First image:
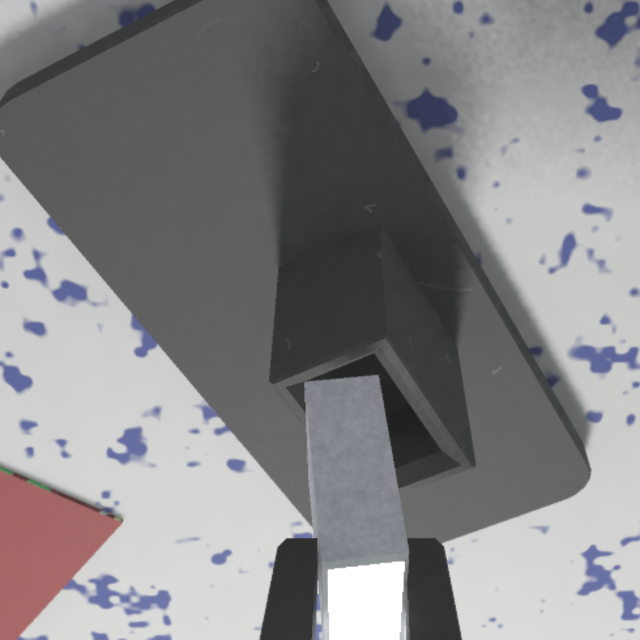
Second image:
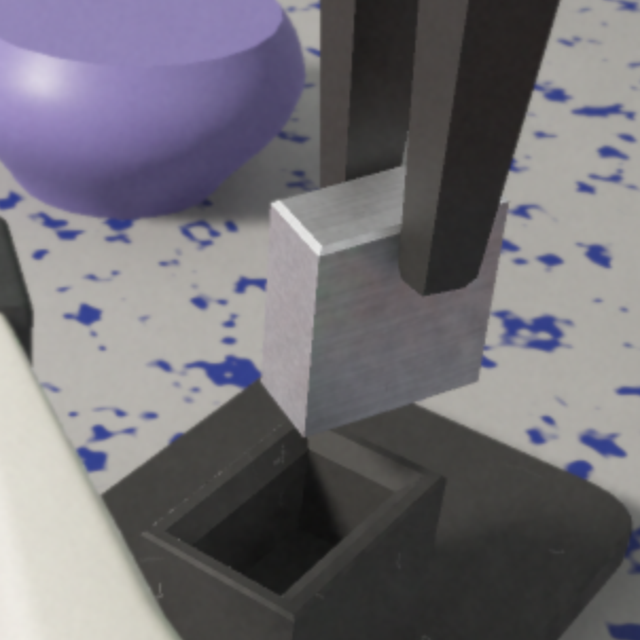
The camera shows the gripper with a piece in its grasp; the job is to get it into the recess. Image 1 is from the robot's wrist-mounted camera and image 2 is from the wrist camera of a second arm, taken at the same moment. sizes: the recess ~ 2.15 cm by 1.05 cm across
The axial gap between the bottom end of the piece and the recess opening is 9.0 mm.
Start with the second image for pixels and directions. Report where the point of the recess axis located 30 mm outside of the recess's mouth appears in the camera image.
[333, 246]
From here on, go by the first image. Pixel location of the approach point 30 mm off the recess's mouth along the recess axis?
[386, 629]
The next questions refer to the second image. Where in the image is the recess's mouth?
[297, 502]
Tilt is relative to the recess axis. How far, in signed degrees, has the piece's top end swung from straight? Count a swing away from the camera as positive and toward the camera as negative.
-8°
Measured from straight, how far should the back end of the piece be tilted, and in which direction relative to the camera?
8°, away from the camera
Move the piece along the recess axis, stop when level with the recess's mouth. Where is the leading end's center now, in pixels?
[357, 455]
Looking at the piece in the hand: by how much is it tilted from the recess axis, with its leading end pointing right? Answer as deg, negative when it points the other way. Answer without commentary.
2
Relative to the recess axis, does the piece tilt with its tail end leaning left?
Yes
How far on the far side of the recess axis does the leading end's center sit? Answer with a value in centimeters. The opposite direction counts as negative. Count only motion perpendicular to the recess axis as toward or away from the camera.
1.0
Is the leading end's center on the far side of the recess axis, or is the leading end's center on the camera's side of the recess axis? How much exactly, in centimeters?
1.0 cm to the far side
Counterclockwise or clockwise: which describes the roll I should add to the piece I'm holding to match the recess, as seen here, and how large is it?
Counterclockwise, 28°.
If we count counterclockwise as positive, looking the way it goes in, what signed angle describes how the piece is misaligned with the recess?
-28°
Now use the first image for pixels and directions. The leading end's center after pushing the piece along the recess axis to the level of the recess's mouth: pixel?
[341, 375]
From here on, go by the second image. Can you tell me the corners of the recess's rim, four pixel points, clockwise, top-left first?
[192, 530], [311, 434], [398, 476], [283, 580]
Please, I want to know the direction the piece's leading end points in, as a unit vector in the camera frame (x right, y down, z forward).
[0.07, 0.79, 0.61]
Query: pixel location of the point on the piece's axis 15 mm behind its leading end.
[381, 271]
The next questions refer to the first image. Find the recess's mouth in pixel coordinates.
[376, 427]
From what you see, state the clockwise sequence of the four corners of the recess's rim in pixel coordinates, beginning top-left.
[305, 391], [374, 363], [443, 461], [377, 486]
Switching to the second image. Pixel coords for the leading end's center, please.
[368, 385]
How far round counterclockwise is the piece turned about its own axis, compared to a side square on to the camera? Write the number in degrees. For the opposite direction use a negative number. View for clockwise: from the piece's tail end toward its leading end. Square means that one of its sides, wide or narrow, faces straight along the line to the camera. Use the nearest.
35
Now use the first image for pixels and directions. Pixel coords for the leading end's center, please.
[341, 426]
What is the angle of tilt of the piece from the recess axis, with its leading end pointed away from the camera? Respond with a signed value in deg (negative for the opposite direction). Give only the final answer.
-7
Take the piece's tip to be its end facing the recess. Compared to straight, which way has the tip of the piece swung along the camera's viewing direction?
Toward the camera
